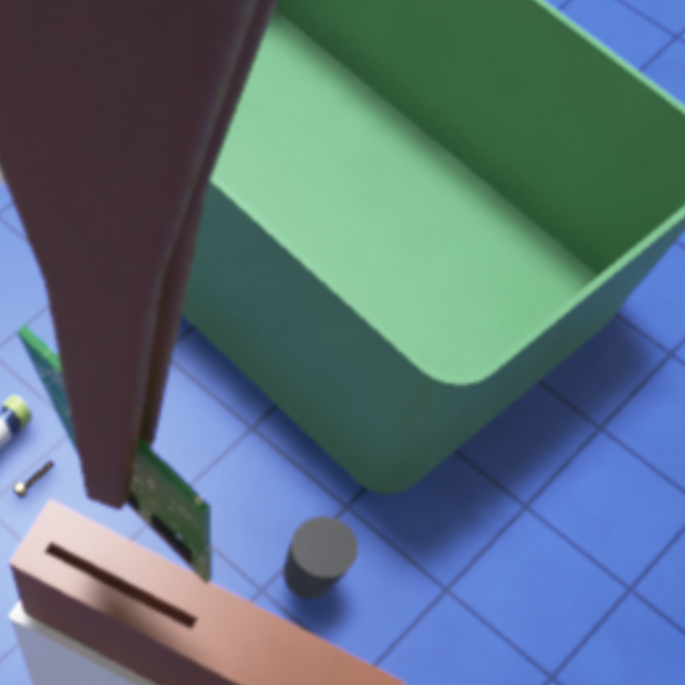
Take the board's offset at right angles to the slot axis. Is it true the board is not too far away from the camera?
No

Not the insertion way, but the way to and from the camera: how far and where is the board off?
4.9 mm too far from the camera

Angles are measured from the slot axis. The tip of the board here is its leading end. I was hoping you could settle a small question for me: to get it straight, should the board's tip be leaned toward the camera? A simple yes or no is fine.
Yes

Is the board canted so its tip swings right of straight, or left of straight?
Right

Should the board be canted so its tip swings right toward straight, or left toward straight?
Left

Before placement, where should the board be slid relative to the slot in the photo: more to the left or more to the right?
It should be slid more to the left.

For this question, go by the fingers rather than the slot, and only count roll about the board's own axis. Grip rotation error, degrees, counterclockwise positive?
-24°

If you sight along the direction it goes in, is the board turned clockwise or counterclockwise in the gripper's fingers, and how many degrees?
Clockwise, 24 degrees

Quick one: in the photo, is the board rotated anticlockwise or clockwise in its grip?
It's rotated clockwise in its grip.

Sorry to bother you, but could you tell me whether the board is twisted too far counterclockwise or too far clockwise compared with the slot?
Clockwise
